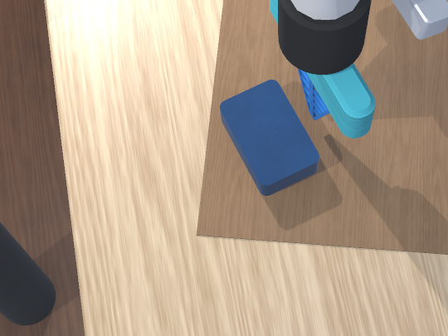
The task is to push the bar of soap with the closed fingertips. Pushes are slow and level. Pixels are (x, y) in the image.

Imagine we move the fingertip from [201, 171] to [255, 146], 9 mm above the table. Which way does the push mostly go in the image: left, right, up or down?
right

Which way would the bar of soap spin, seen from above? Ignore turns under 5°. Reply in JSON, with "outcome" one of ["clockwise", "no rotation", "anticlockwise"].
{"outcome": "no rotation"}
